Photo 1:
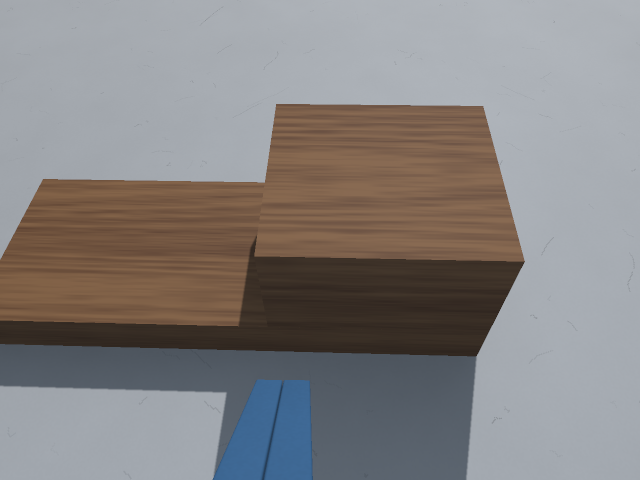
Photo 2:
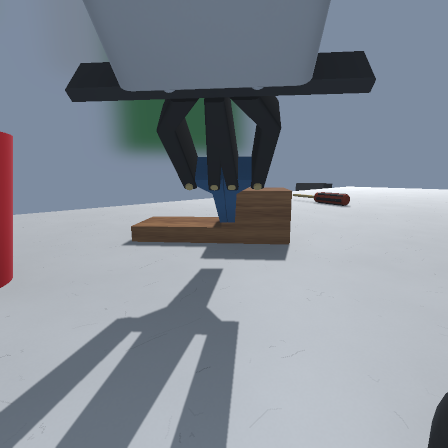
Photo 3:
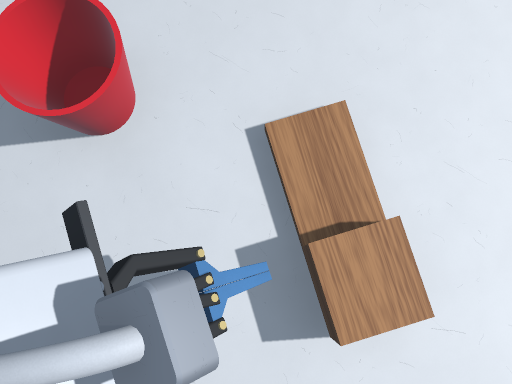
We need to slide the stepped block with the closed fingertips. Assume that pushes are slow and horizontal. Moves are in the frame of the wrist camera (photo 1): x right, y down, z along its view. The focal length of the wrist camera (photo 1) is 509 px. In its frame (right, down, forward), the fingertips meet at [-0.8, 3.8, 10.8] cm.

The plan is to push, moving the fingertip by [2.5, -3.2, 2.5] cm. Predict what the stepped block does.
It slides, and turns counterclockwise by about 10° (seen from above).

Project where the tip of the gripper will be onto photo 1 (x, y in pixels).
[387, 265]

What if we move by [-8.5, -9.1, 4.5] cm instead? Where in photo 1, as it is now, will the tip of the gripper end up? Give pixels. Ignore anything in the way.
[13, 65]
